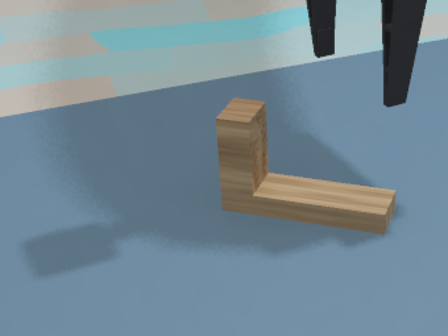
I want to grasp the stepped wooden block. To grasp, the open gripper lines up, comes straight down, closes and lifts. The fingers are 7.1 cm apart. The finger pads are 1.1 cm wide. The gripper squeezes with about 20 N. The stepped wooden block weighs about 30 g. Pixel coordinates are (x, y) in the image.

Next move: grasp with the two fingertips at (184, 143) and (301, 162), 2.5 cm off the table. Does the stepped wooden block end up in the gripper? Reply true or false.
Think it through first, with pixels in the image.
Way in: clear.
The fingers overlap it by 3.2 cm from their tips.
Width at the pads: 1.9 cm
Once gripped, the pads press on it head-on.
Weight: about 30 g
Center of mass: (281, 177), 2.3 cm horizontally from the middle of where it's gripped
The pads can hold that.
Answer: true
